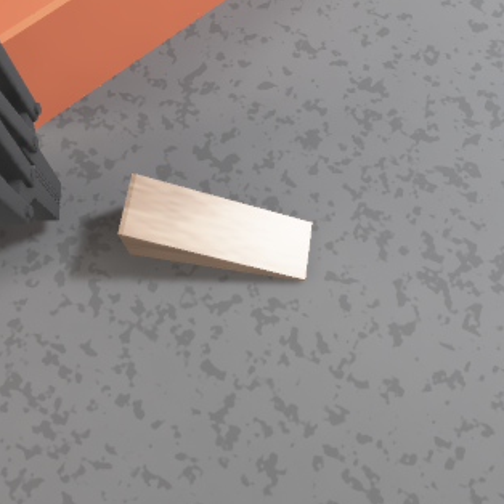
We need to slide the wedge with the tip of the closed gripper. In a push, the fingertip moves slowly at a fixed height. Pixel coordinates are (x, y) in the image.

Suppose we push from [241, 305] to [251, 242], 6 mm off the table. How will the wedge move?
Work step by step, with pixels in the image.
In the image, it goes mostly up.
The center of mass is at [197, 229].
The push's line passes right of the center of mass.
Pushing up, right of the center of mass, turns it counterclockwise.
Answer: It slides, and turns counterclockwise by about 30° (seen from above).
